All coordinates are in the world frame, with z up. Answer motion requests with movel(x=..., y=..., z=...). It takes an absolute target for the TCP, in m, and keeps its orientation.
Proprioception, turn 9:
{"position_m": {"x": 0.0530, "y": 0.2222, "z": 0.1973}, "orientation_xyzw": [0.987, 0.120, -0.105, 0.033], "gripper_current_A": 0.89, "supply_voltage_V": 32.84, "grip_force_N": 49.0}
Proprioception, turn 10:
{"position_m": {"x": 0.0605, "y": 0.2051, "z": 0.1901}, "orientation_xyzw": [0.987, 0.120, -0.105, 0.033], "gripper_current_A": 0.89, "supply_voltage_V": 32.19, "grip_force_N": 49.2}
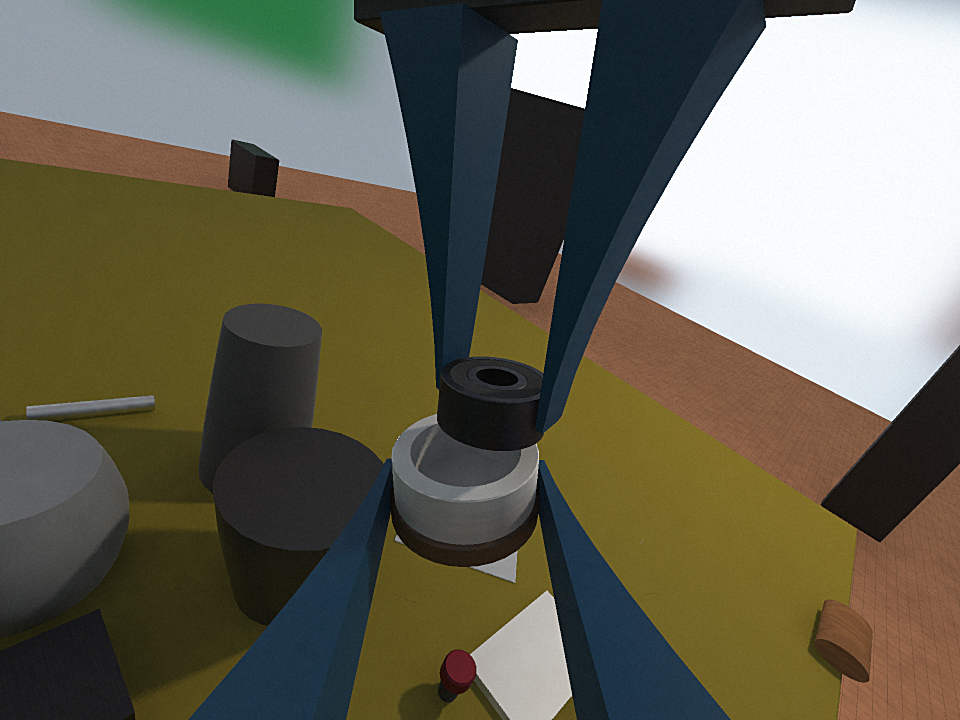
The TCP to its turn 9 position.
movel(x=0.0530, y=0.2222, z=0.1973)
